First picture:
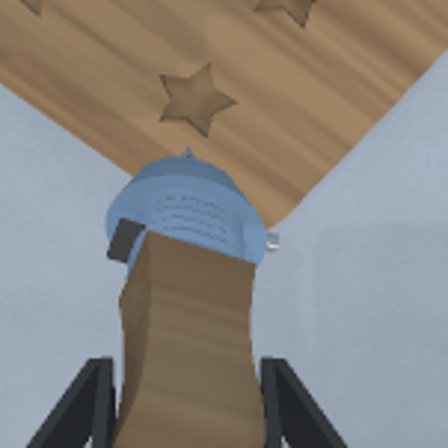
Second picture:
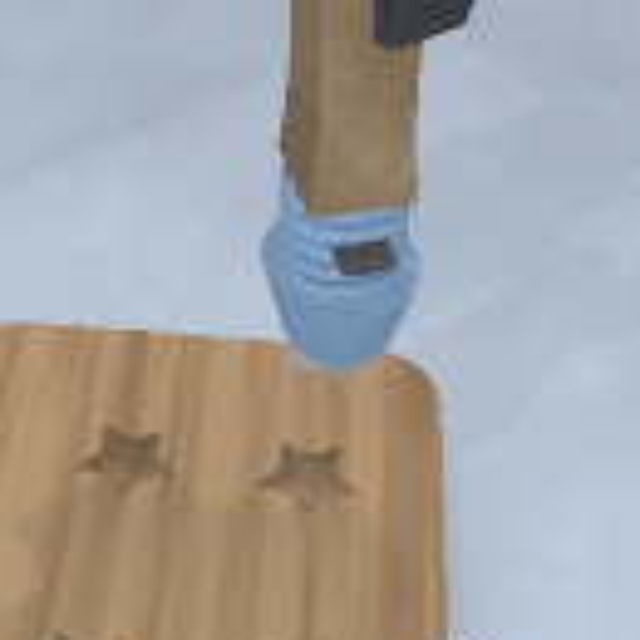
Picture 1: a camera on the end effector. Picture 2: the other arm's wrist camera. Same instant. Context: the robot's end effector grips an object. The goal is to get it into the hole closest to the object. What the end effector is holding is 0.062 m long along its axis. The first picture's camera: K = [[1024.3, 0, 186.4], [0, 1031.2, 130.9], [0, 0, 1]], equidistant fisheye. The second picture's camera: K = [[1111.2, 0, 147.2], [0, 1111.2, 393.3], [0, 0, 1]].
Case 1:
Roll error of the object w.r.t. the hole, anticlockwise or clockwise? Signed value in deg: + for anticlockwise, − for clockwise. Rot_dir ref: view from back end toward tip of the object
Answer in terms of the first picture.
17

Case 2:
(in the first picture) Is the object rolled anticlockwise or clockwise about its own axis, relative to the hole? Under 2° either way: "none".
Anticlockwise

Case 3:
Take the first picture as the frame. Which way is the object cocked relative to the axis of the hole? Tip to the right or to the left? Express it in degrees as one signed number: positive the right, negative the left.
-3

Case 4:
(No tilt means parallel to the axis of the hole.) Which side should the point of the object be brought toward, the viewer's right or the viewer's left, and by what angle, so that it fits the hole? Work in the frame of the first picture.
The viewer's right, 3°

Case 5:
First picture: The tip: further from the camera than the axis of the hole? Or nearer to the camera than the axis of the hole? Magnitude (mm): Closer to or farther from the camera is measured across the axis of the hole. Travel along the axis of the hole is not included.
Further, 2.4 mm

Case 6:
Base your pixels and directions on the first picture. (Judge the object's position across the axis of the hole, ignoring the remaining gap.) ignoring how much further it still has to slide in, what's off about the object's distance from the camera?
it's too far

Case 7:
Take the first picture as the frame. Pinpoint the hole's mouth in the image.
[194, 100]

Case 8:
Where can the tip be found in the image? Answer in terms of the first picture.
[186, 179]

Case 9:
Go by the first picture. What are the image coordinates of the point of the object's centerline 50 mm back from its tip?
[186, 379]

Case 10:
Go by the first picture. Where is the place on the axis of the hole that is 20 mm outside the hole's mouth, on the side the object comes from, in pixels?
[188, 151]

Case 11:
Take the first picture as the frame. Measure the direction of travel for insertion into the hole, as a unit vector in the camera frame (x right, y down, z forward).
[0.06, -0.45, 0.89]

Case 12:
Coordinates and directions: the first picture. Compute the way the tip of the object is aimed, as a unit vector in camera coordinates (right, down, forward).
[0.00, -0.46, 0.89]

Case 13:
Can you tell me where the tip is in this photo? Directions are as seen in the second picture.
[333, 354]

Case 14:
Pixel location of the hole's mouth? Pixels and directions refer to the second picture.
[308, 476]

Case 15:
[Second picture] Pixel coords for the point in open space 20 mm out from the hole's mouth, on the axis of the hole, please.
[317, 387]

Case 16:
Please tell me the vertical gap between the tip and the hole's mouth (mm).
25.3 mm

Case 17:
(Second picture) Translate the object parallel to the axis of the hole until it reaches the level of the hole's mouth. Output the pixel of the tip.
[320, 470]

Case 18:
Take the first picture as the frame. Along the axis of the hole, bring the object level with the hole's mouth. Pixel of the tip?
[194, 111]

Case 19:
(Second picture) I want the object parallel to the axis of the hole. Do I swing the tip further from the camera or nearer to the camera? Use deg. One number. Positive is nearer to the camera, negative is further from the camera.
-3
